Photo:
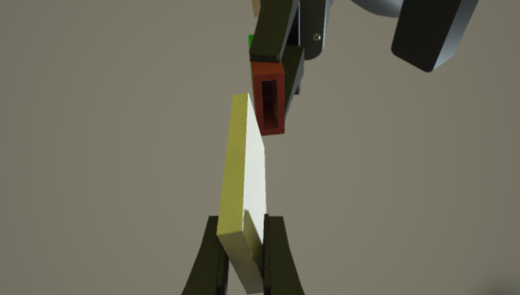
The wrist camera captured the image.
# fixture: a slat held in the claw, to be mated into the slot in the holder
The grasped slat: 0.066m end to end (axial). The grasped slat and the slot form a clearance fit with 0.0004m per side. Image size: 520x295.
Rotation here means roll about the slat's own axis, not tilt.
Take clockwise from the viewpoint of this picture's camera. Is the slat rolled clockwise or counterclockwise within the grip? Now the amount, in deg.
counterclockwise, 14°

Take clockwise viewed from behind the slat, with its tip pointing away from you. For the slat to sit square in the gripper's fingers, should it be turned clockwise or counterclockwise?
clockwise

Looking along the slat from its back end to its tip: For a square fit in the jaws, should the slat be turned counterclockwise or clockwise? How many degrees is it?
clockwise, 14°

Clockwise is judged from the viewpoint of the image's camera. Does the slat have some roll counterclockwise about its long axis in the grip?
yes
